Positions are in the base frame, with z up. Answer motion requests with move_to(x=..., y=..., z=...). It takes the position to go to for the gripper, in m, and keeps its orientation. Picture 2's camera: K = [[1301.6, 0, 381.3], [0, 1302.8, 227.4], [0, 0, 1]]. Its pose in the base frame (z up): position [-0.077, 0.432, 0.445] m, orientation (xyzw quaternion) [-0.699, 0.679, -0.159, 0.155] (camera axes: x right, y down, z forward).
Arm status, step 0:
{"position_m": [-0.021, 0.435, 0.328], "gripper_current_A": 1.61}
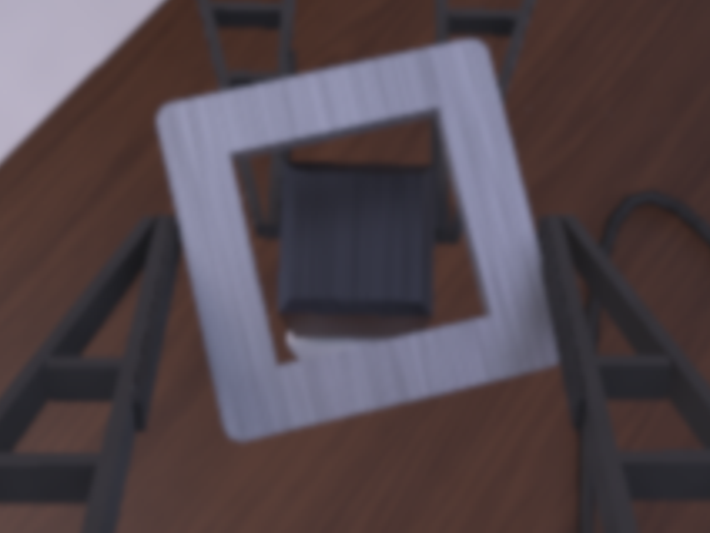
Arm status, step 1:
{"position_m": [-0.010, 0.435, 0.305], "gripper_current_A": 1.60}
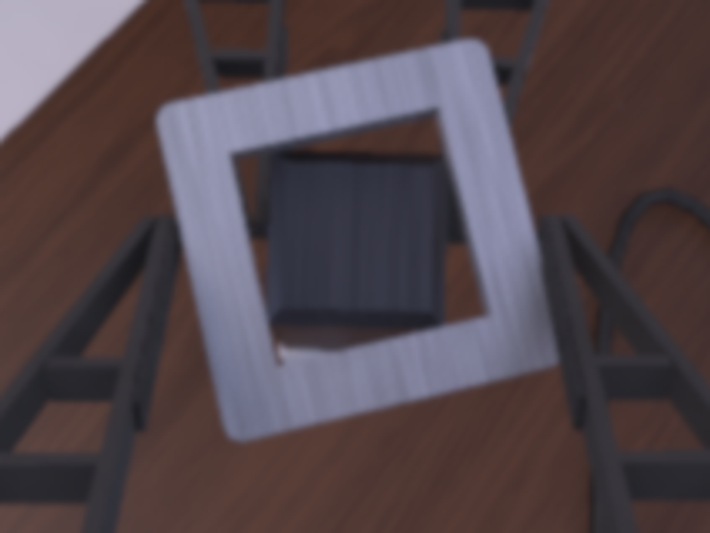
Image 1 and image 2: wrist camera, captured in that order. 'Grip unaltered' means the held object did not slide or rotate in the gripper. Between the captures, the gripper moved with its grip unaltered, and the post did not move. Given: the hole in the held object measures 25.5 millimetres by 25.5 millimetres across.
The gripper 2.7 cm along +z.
move_to(x=-0.010, y=0.435, z=0.332)

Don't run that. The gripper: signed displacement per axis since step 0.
[0.011, 0.000, -0.023]
